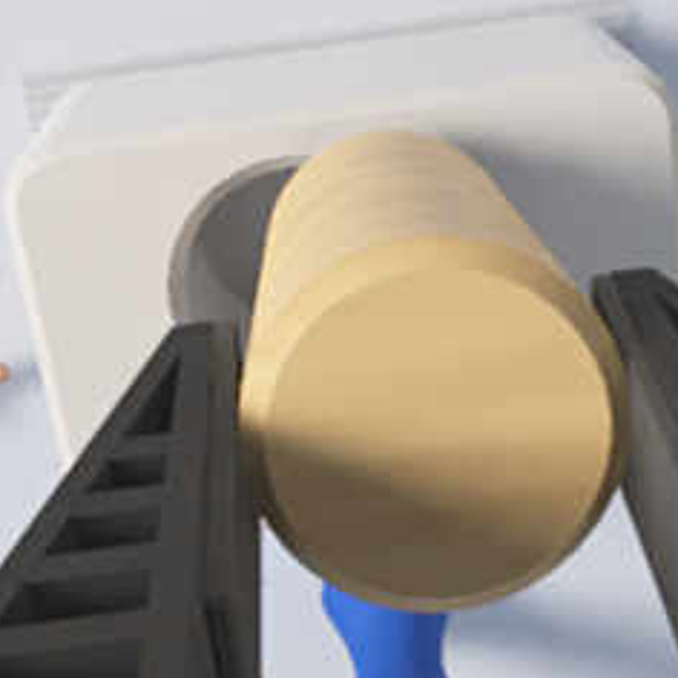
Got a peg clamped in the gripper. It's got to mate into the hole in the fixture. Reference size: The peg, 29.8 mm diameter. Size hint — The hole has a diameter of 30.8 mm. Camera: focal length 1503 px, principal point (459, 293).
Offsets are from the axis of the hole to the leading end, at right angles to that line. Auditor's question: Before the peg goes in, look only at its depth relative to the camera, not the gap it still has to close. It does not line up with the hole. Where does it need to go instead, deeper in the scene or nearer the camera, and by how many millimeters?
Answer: Deeper in the scene, 5.5 mm
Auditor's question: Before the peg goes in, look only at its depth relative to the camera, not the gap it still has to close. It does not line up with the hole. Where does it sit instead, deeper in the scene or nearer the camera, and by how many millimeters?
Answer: Nearer the camera, 5.5 mm
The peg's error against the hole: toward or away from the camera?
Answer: Toward
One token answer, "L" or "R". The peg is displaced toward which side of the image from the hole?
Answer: R
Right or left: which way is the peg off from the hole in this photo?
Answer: It's off to the right.
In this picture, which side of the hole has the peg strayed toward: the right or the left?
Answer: It has strayed toward the right.
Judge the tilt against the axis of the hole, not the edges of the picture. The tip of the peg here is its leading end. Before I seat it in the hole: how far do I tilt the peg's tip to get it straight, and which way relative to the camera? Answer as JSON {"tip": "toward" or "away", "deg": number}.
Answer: {"tip": "toward", "deg": 7}
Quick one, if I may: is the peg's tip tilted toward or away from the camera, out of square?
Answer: Away
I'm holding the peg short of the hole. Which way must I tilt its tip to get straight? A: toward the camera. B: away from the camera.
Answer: A
